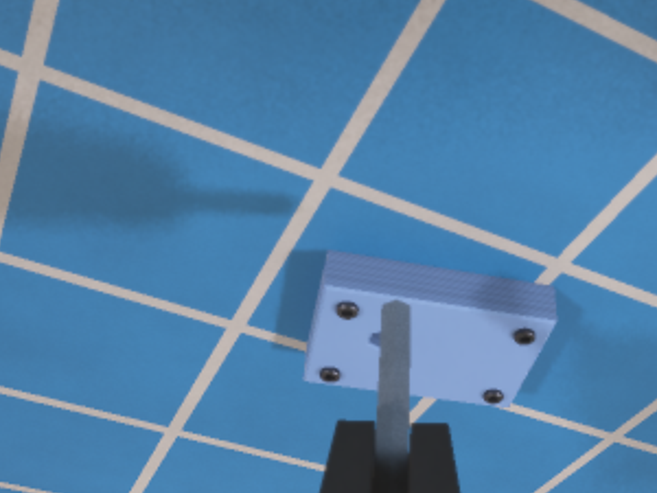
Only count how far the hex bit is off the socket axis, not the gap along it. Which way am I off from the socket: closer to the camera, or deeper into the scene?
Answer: Closer to the camera.
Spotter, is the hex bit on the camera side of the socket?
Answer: Yes
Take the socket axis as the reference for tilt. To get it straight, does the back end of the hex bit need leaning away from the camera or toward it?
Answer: Away from the camera
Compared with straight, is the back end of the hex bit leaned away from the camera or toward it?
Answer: Toward the camera
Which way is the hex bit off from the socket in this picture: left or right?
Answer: right
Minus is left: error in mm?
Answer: 2.1 mm
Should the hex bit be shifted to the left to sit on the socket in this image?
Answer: Yes
